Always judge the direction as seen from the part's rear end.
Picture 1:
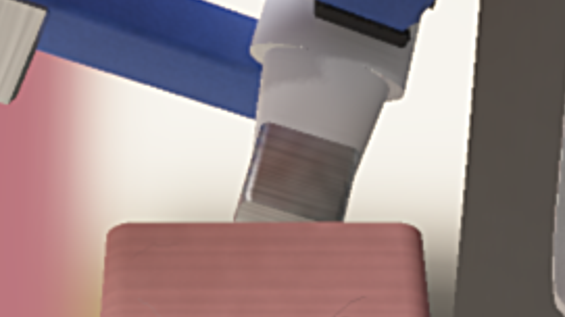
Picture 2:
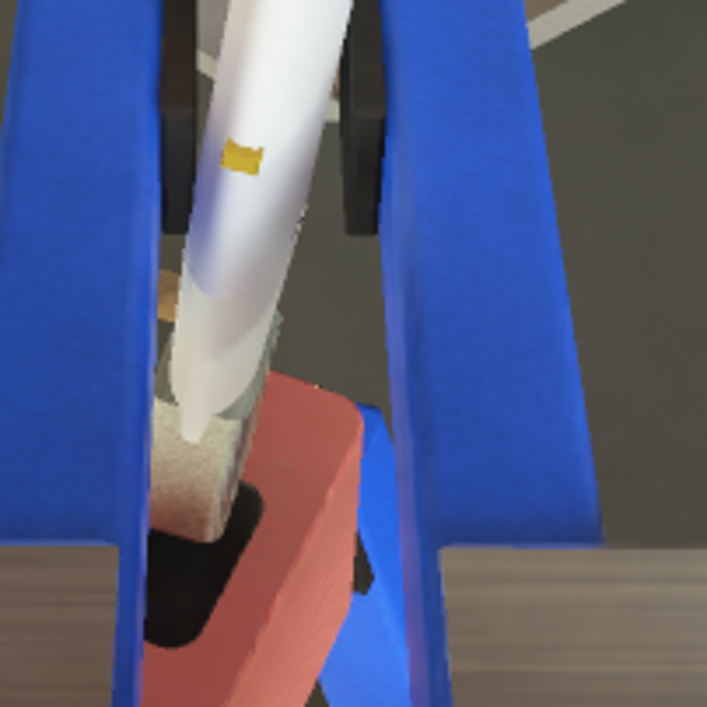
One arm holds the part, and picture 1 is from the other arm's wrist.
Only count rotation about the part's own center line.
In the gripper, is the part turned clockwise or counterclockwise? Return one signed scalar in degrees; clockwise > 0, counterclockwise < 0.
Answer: 13
